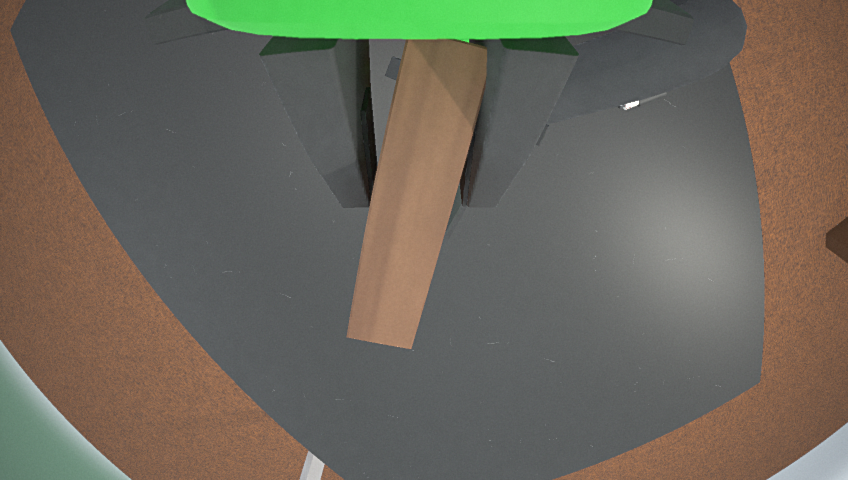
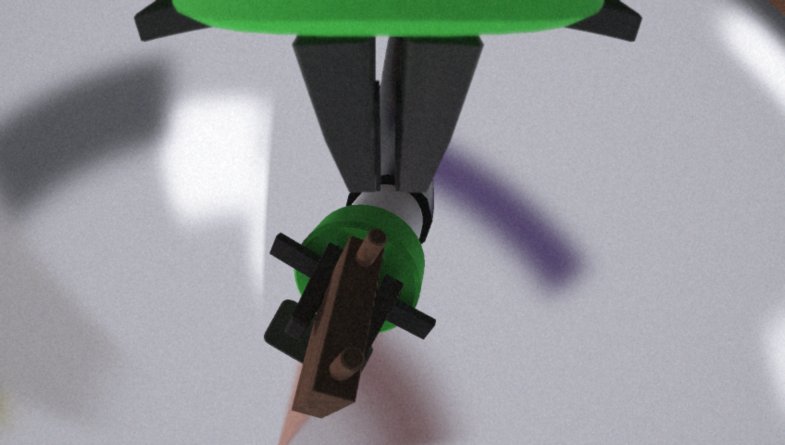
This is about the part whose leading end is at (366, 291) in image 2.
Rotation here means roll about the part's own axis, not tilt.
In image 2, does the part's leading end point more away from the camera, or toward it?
toward
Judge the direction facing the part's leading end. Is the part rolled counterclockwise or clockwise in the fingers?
counterclockwise
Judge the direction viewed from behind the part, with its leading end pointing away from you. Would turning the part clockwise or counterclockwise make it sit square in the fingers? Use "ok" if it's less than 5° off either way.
counterclockwise
